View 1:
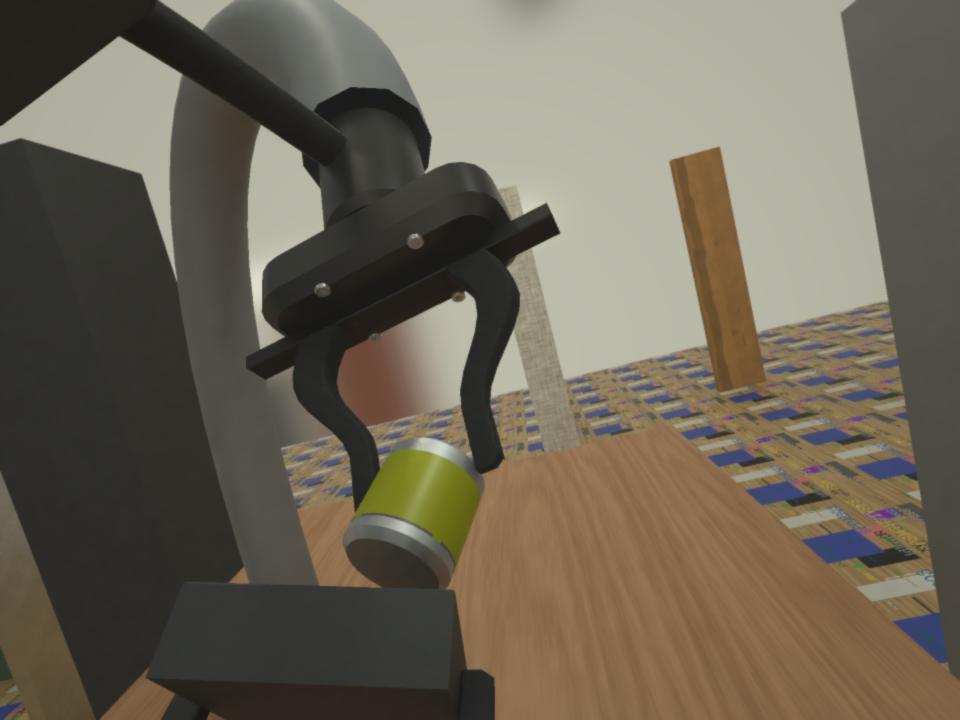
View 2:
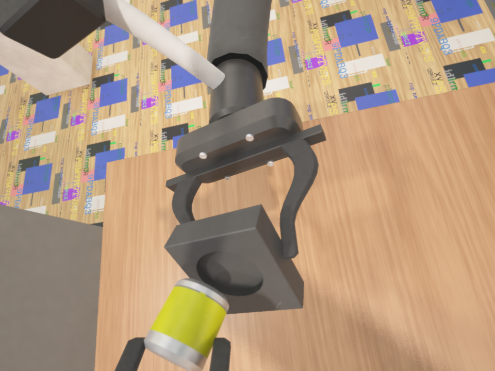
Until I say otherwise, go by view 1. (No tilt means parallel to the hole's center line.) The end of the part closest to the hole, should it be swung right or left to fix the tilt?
It should be swung right.
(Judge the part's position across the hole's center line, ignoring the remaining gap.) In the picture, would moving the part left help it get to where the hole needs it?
Yes
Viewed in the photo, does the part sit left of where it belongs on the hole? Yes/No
No
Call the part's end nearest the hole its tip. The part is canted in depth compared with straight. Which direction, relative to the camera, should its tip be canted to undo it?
Away from the camera
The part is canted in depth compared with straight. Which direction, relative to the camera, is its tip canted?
Toward the camera
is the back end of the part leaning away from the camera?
yes
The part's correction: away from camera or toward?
Away from the camera.
